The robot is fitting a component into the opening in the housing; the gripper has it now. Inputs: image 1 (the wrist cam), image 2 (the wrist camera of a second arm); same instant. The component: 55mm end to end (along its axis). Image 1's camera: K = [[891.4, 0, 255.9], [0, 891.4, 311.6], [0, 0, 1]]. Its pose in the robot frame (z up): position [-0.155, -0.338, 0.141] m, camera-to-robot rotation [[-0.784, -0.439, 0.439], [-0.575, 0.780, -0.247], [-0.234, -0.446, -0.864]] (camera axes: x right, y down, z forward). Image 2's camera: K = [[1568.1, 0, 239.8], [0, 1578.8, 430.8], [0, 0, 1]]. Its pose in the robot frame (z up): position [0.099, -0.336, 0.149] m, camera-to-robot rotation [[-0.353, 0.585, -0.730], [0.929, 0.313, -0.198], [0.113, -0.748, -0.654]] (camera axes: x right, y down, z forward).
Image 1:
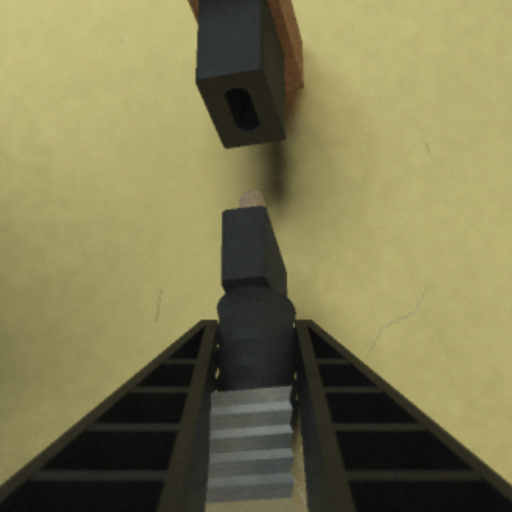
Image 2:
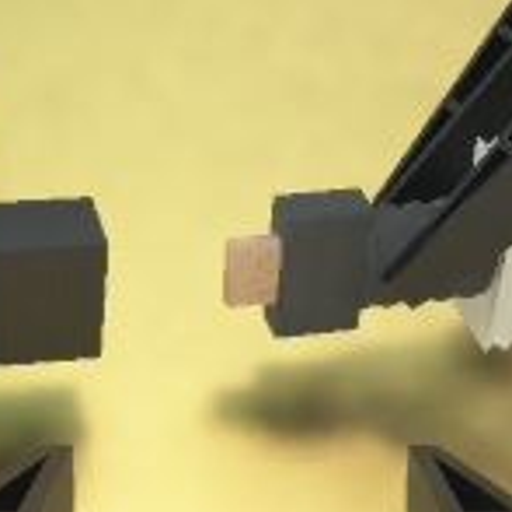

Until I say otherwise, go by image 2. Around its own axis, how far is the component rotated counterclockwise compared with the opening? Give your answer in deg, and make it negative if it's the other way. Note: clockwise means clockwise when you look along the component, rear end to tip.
-2

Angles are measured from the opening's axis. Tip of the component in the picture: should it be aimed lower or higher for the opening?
higher

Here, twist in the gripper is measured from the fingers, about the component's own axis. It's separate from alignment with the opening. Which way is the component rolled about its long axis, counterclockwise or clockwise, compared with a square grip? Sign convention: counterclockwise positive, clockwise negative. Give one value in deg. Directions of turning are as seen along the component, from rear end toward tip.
11

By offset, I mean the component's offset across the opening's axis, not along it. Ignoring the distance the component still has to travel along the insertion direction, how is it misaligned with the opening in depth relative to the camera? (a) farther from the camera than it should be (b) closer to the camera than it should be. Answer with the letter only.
a

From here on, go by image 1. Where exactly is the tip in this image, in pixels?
[256, 209]

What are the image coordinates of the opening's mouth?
[242, 111]

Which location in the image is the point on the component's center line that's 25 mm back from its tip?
[256, 338]

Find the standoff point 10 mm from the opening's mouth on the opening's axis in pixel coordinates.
[242, 156]

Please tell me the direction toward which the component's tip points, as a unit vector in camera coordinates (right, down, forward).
[-0.01, -0.87, 0.49]

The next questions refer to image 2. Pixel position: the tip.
[227, 273]

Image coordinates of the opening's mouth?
[96, 278]

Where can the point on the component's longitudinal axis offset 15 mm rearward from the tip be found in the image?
[324, 263]

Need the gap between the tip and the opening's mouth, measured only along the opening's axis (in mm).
20.0

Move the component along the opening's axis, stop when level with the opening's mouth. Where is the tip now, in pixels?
[92, 283]

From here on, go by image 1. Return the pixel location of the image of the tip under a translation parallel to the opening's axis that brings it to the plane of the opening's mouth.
[256, 117]

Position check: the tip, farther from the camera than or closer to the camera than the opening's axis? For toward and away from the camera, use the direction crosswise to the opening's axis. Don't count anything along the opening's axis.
Farther

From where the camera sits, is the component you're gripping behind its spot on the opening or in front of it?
Behind
